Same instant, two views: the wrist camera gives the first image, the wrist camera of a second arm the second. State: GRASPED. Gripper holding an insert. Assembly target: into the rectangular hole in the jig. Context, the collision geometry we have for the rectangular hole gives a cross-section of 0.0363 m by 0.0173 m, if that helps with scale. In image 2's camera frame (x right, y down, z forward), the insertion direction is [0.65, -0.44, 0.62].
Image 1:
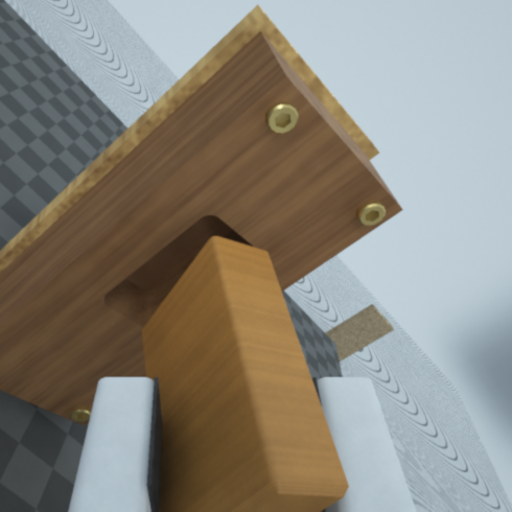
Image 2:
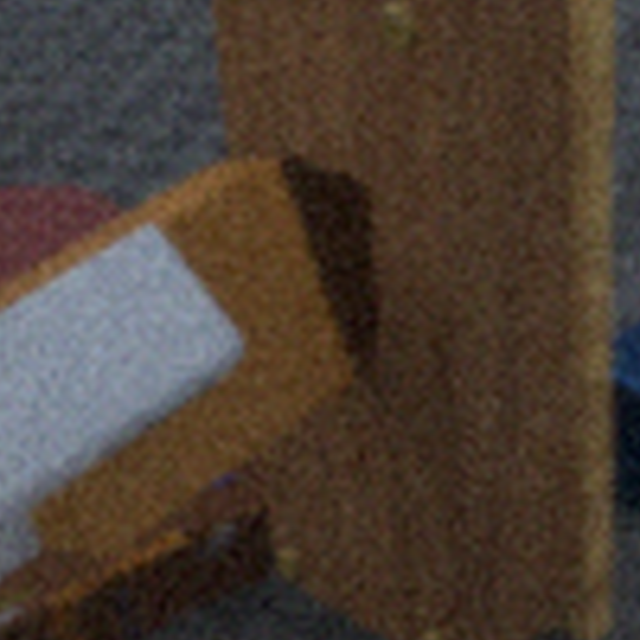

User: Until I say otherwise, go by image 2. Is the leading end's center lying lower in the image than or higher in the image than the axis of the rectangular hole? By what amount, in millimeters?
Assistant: Higher, 4.5 mm

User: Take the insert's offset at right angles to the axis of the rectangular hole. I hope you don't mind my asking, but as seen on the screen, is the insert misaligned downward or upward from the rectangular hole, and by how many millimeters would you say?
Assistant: Upward, 4.5 mm
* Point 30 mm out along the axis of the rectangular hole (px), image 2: (166, 371)
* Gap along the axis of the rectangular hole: 8.4 mm
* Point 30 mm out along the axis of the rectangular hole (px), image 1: (188, 386)

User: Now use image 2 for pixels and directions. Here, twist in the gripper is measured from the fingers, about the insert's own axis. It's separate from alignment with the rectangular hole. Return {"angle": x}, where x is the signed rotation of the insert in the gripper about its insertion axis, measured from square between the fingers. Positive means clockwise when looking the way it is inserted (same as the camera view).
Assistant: {"angle": 29}
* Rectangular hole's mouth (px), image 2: (332, 283)
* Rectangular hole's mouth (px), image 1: (177, 276)

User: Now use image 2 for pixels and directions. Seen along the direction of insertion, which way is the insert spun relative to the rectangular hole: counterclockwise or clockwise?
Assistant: It's spun counterclockwise.

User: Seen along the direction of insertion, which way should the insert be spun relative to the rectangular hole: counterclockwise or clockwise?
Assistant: It should be spun clockwise.

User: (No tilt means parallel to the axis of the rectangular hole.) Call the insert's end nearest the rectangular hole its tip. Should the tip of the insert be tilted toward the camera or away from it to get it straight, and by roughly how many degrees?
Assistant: Toward the camera, 4°

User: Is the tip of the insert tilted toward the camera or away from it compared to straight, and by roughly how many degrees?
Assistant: Away from the camera, 4°
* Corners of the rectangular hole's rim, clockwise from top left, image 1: (97, 300), (210, 210), (260, 252), (150, 331)

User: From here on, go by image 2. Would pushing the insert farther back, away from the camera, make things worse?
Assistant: No
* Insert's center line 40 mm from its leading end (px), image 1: (239, 479)
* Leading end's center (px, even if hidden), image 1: (200, 290)
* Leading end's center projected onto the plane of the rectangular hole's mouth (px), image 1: (197, 264)

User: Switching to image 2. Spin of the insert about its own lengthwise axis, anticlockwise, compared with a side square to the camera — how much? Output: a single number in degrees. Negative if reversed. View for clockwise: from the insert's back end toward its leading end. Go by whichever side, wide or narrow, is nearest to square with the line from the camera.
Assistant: -19
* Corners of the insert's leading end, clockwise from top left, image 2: (221, 169), (278, 163), (352, 371), (295, 370)
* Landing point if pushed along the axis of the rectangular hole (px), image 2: (331, 247)
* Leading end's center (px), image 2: (286, 270)

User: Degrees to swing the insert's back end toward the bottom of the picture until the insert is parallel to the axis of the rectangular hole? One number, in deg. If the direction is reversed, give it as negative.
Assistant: -4

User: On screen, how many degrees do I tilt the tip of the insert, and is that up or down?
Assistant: 4°, down
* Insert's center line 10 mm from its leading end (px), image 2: (236, 302)
